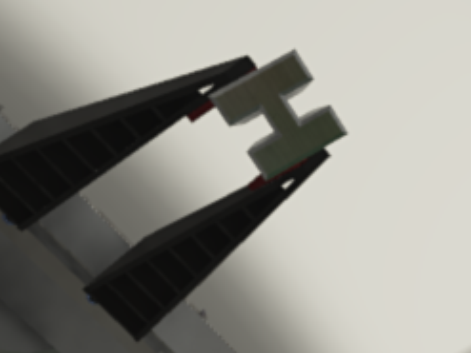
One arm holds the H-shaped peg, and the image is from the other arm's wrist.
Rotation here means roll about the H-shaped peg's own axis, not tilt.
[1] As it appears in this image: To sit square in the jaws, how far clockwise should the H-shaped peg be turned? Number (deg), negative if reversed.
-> -7
